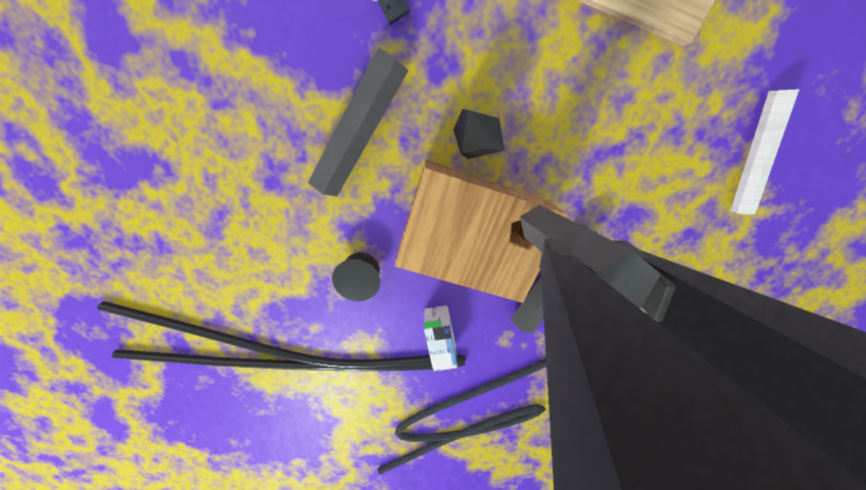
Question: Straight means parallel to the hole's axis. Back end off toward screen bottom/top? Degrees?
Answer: Toward screen top, 6°

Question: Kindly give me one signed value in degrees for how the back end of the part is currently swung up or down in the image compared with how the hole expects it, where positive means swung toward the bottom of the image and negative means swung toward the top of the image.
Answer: -6°

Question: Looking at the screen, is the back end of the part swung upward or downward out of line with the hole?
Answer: upward

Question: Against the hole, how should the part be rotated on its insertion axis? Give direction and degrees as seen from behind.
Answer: Clockwise 16°

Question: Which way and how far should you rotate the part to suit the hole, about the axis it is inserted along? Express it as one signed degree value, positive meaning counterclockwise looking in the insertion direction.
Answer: -16°

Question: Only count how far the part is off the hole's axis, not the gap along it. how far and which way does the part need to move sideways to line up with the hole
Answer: 3 mm left

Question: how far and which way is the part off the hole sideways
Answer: 3 mm right

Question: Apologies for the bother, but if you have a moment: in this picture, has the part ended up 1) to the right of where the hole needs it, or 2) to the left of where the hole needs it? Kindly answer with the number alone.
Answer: 1

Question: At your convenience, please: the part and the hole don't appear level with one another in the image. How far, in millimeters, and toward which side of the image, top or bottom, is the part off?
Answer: Toward the top, 8 mm

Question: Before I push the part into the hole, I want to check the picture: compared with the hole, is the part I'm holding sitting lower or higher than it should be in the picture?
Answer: higher

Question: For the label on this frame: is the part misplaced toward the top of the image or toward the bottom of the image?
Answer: Top
